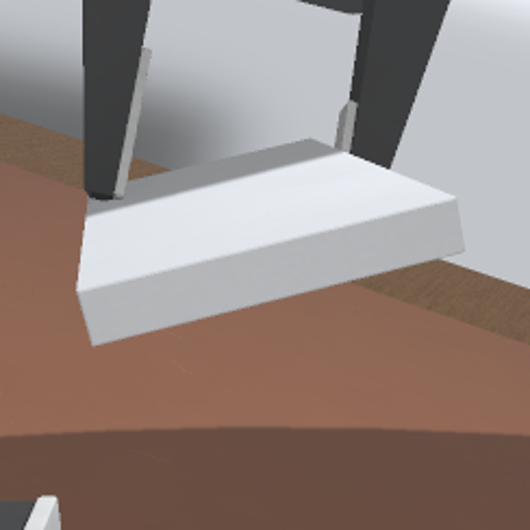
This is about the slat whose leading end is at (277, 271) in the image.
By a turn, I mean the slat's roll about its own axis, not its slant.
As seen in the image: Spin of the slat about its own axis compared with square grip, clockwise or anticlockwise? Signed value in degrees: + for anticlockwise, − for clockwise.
26
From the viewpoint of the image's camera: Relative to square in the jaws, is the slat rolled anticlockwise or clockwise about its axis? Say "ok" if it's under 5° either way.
Anticlockwise
